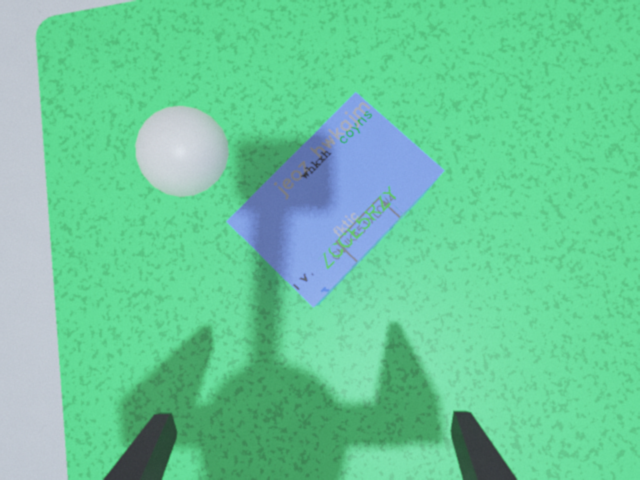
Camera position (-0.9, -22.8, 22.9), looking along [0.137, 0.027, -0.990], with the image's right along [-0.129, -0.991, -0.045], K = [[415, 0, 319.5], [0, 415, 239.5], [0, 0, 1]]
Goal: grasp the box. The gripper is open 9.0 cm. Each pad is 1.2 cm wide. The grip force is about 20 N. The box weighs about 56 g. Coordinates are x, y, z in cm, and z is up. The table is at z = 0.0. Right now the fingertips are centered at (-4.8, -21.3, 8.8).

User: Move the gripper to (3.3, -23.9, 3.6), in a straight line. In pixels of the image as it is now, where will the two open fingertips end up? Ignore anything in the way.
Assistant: (256, 204) and (447, 199)

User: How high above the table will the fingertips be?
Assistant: 3.6 cm

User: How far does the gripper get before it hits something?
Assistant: About 7.8 cm
